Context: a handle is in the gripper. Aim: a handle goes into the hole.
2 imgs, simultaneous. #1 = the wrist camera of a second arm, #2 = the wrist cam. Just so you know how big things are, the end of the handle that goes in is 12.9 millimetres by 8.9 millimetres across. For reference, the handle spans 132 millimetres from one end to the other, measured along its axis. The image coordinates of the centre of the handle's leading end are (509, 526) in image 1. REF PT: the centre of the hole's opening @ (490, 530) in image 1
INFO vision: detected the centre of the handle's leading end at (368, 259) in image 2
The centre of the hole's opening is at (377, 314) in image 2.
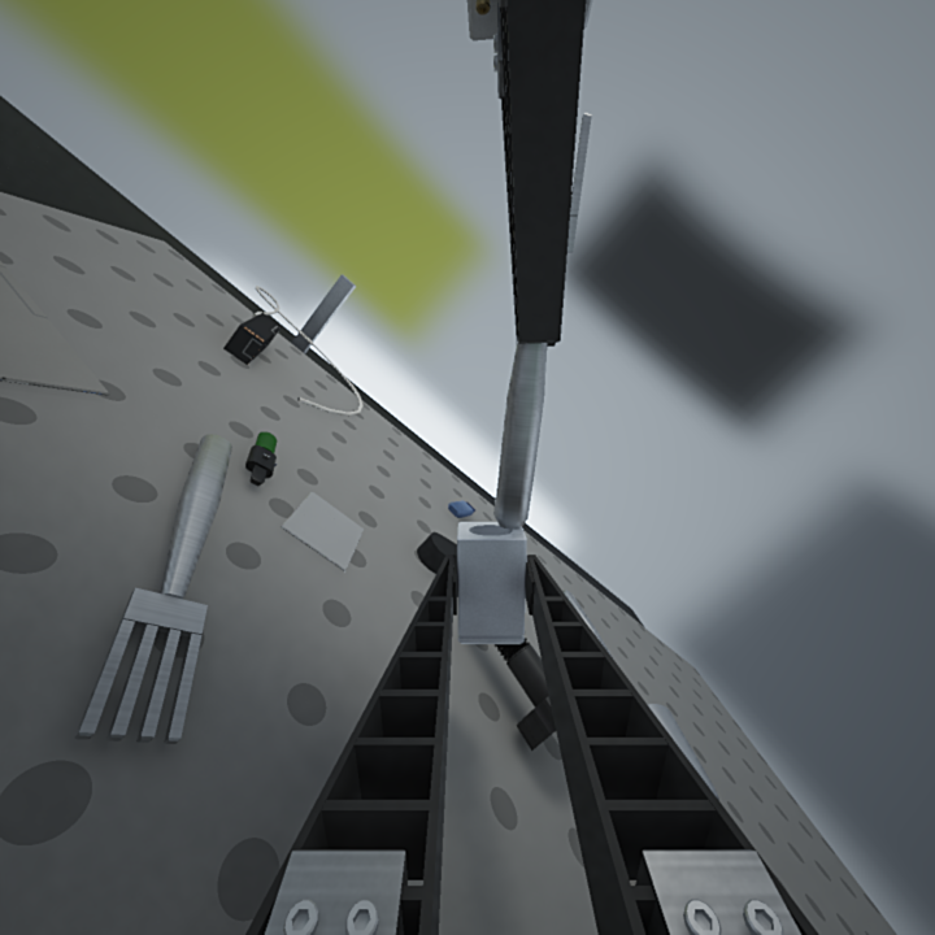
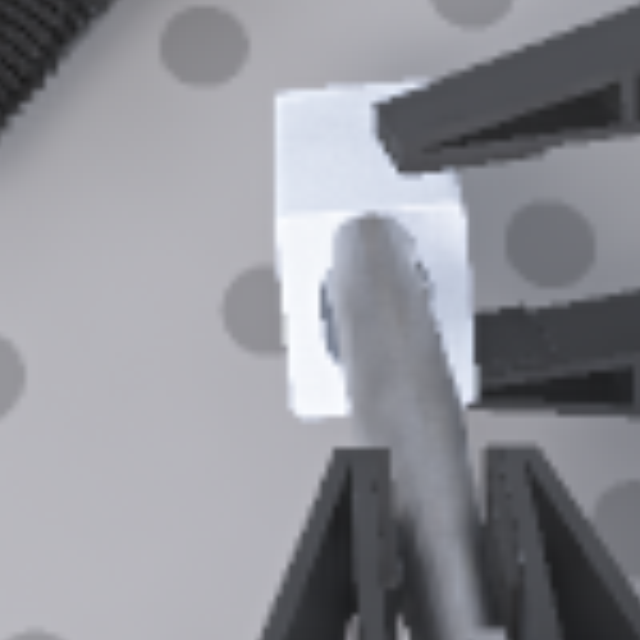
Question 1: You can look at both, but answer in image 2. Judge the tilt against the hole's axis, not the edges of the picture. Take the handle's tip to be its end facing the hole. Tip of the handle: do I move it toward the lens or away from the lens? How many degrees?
Toward the lens, 5°

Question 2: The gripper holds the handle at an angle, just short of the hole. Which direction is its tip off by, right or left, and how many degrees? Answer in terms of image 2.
Left, 2 degrees

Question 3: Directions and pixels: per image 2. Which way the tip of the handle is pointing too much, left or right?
It points too much to the left.

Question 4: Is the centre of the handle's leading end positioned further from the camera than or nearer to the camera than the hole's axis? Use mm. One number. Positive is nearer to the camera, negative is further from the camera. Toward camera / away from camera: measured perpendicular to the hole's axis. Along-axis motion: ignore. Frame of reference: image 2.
7

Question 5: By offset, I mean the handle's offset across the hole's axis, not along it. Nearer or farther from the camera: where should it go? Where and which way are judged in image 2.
farther
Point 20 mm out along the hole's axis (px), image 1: (491, 476)
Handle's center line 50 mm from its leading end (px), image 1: (526, 388)
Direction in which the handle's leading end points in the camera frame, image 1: [-0.09, 0.97, 0.21]
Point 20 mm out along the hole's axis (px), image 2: (387, 405)
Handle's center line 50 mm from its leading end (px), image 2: (415, 460)
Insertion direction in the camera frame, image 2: [-0.02, -0.30, 0.95]
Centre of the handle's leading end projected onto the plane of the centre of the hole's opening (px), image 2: (368, 254)
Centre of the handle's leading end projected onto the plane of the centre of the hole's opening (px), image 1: (509, 529)
